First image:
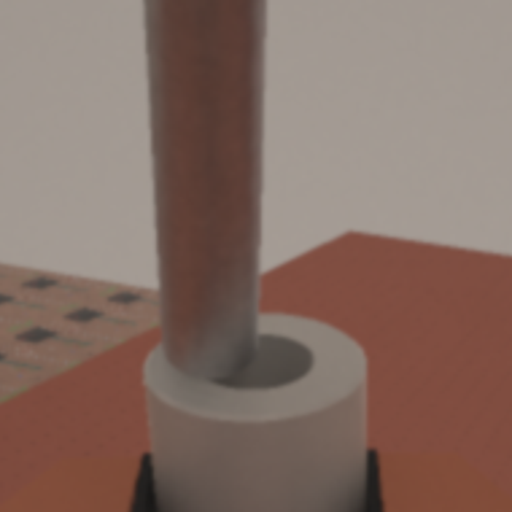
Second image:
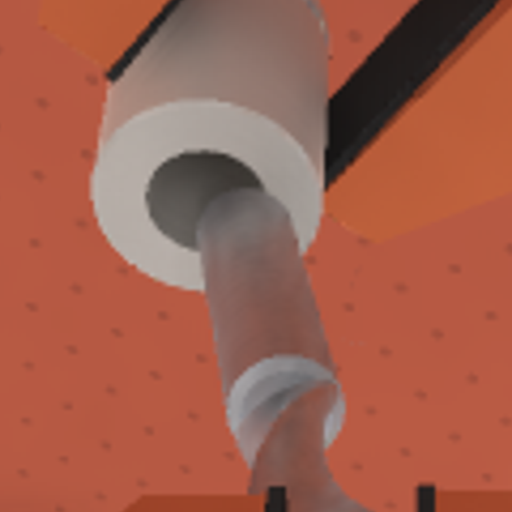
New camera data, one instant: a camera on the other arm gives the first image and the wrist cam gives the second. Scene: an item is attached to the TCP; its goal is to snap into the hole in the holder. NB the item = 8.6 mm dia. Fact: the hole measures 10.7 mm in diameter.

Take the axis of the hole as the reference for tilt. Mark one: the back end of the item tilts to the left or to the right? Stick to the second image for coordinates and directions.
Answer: right
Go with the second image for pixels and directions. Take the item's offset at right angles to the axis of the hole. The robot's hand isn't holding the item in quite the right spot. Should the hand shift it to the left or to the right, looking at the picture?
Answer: It should shift it to the left.
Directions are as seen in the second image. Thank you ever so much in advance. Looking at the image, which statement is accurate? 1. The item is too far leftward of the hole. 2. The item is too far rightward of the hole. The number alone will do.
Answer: 2
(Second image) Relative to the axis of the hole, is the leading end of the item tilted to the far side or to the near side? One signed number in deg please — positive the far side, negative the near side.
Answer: 18
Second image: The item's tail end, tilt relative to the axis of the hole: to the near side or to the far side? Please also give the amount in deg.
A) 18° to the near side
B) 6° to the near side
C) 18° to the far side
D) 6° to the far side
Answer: A
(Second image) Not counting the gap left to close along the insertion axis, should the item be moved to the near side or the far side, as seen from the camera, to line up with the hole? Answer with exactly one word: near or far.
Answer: near
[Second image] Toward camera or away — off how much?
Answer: 1.8 mm away from the camera.
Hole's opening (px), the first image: (255, 361)
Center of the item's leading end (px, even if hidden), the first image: (210, 350)
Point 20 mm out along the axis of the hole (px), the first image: (245, 144)
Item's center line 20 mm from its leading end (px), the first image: (207, 171)
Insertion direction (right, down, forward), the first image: [0.00, 0.82, 0.57]
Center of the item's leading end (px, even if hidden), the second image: (245, 232)
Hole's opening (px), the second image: (207, 202)
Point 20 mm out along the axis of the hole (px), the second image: (190, 345)
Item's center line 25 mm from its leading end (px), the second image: (269, 336)
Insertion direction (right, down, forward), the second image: [-0.02, -0.72, 0.69]
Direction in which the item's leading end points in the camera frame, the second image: [-0.17, -0.49, 0.85]
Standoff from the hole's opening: 1.2 mm
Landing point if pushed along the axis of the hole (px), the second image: (245, 224)
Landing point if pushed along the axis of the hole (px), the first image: (211, 363)
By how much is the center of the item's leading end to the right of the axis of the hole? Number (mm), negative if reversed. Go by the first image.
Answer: -4.0
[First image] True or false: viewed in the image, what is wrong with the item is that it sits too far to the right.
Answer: False
